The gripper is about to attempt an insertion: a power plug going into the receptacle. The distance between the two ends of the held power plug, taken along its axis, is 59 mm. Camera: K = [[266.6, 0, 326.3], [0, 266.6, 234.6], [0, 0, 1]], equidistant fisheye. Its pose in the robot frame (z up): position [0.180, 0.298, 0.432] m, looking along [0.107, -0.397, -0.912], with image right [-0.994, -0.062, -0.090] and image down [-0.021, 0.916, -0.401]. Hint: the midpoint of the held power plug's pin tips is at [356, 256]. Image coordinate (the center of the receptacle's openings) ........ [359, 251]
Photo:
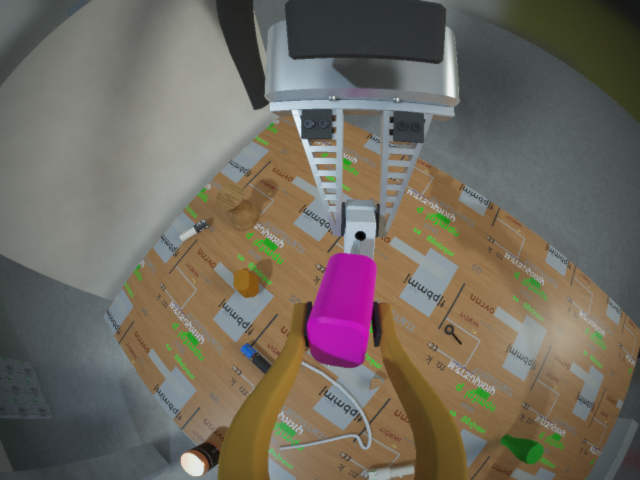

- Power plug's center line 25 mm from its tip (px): [349, 288]
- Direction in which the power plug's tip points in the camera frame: [0.21, -0.54, 0.82]
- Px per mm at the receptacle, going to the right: 1.8
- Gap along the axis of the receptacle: 2.8 mm
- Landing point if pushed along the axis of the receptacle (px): [356, 254]
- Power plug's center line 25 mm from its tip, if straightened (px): [355, 284]
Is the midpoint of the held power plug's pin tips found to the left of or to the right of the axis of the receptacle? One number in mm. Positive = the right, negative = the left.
-1.7
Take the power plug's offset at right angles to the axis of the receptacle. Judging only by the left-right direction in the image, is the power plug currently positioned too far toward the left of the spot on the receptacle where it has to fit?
Yes
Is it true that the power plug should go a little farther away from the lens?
No
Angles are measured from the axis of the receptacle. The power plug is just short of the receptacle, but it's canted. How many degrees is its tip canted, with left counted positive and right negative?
-6.6°
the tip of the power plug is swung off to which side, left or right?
right
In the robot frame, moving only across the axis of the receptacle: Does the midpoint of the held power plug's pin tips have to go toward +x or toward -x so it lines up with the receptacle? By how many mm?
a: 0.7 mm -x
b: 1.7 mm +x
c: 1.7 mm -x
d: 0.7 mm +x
c
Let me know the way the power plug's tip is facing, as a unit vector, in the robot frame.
[-0.11, -0.83, -0.55]
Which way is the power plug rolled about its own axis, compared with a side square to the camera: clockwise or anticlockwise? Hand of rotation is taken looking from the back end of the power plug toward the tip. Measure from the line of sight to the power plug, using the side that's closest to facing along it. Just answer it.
Anticlockwise
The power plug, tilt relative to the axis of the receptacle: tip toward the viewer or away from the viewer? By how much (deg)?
7.0° toward
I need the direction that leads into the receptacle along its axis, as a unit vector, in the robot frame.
[0.00, -0.76, -0.65]
